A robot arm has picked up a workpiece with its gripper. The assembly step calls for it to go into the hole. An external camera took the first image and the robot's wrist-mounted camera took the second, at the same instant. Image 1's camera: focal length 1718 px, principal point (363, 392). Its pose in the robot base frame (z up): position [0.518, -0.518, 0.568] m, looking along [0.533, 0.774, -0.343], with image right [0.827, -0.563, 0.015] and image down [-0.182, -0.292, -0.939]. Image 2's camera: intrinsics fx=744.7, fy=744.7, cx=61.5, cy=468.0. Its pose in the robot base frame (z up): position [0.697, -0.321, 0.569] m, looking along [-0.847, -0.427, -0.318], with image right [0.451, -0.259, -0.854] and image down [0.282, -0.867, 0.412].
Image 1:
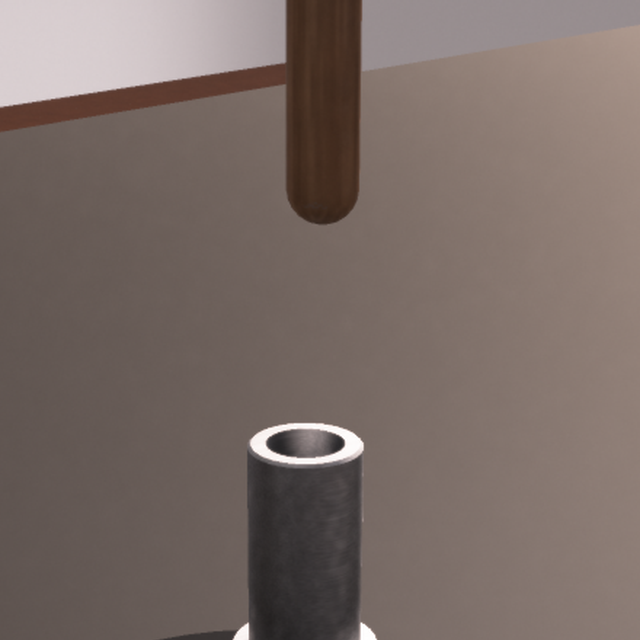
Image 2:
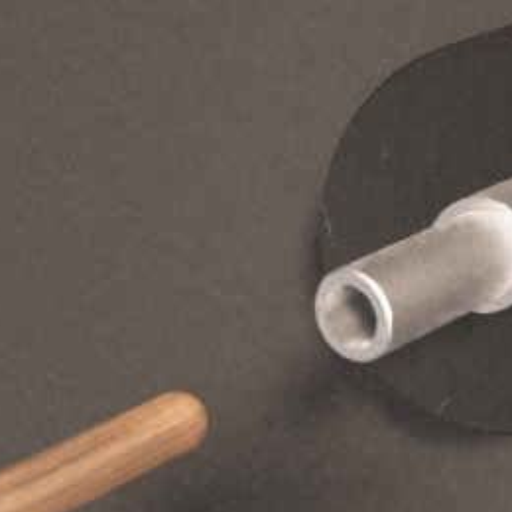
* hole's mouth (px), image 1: (305, 443)
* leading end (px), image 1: (322, 223)
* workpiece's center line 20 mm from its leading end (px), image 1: (323, 43)
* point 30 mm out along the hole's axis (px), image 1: (306, 195)
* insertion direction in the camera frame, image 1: [-0.01, 0.94, 0.34]
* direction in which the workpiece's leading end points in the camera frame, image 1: [-0.01, 0.94, 0.34]
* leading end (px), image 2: (200, 410)
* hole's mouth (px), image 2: (349, 317)
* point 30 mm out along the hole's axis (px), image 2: (179, 398)
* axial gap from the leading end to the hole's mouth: 0.0274 m
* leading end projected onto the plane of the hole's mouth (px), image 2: (353, 336)
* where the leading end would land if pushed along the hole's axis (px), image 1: (320, 450)

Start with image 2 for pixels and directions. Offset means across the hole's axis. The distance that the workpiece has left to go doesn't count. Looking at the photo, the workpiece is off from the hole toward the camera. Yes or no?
No

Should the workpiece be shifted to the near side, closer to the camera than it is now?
Yes
